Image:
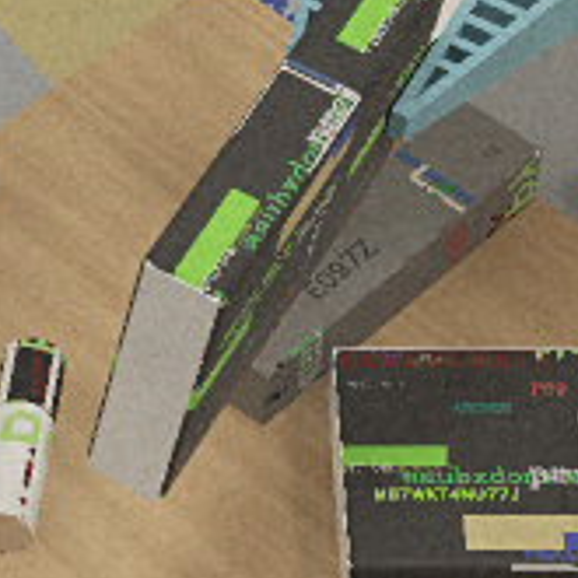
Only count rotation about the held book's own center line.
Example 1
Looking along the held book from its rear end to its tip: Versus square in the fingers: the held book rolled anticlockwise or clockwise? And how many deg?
4° anticlockwise
